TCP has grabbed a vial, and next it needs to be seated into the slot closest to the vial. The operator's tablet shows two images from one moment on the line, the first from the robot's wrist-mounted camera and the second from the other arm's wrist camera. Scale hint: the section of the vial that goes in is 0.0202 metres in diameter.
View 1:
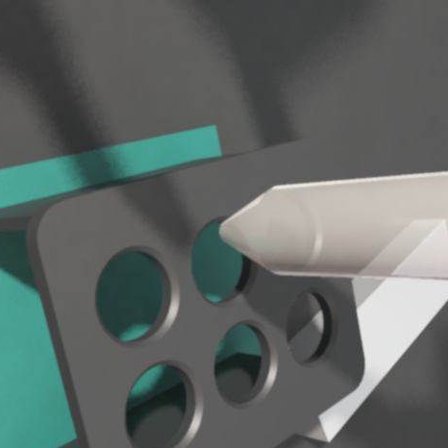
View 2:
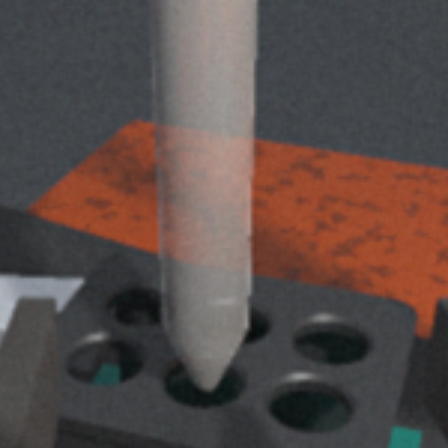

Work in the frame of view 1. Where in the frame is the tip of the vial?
(226, 231)
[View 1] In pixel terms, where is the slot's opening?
(226, 262)
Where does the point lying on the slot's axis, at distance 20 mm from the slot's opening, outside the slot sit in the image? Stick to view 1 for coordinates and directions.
(283, 263)
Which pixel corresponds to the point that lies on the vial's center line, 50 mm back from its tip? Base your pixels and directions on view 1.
(406, 227)
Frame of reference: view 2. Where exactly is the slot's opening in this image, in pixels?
(203, 379)
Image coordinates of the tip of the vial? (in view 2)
(206, 383)
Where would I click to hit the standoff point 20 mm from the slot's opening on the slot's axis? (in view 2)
(204, 317)
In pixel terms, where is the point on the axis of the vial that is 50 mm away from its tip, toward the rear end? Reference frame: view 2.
(204, 203)
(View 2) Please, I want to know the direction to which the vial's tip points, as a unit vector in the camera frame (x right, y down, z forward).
[0.05, 0.80, 0.59]
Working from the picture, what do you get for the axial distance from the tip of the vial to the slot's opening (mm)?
6 mm
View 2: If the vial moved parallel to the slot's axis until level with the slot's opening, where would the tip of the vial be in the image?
(205, 402)
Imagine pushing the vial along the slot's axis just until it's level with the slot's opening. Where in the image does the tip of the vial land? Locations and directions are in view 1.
(209, 232)
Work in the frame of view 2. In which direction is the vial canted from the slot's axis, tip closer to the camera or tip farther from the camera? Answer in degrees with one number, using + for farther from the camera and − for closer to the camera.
-0.9
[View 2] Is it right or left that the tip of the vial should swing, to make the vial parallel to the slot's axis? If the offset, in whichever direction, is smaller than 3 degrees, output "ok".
ok
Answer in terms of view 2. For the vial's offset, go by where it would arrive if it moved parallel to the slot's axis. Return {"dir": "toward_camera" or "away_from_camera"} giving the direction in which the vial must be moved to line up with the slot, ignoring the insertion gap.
{"dir": "away_from_camera"}
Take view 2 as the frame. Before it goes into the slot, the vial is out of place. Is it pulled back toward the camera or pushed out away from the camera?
Pulled back
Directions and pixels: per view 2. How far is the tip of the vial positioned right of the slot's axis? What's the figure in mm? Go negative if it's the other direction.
+1
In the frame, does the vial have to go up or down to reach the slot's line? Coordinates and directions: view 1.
It has to go down in the frame.
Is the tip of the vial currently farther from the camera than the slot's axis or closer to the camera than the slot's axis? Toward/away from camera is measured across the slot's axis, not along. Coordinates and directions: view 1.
closer
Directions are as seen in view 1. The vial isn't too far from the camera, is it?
No, it isn't.
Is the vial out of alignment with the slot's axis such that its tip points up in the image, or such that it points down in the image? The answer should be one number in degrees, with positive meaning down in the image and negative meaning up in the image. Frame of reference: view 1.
-0.1
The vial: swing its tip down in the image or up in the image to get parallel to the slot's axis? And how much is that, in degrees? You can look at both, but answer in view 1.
down, 0.1 degrees
